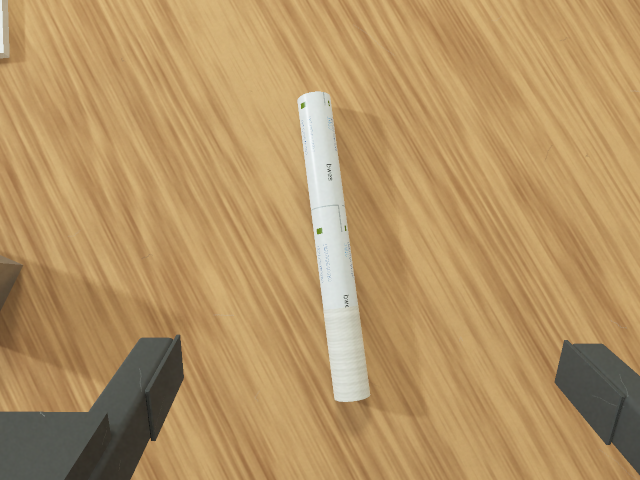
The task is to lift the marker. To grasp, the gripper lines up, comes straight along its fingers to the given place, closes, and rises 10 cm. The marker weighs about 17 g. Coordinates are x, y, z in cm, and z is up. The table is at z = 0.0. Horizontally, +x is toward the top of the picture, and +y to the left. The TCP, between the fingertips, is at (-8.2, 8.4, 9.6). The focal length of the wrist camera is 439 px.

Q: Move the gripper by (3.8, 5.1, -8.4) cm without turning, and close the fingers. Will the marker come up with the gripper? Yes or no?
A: No

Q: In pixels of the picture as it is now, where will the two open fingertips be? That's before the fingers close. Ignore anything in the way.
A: (125, 241) and (340, 245)

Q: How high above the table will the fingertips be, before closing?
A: 1.2 cm

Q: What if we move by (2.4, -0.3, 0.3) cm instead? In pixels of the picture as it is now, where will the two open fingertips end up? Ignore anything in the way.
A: (195, 262) and (573, 268)

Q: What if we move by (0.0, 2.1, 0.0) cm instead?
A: (97, 356) and (476, 361)
